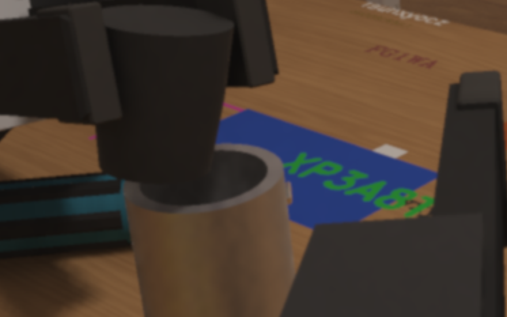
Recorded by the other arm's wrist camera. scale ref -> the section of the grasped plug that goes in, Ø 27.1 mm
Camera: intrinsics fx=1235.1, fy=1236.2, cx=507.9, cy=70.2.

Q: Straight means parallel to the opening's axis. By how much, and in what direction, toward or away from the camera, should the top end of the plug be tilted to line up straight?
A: 5° toward the camera
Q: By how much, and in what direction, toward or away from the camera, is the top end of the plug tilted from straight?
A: 5° away from the camera
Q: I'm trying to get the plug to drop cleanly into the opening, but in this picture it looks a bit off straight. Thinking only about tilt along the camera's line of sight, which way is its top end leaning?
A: Away from the camera
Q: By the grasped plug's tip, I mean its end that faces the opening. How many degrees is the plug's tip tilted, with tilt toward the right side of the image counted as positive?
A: -11°
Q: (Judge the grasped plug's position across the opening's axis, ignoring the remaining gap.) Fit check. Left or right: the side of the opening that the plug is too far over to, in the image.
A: Left
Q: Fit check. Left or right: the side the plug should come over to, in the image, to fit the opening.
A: Right
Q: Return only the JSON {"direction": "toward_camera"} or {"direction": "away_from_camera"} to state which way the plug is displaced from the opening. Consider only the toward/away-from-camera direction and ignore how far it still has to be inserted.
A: {"direction": "toward_camera"}
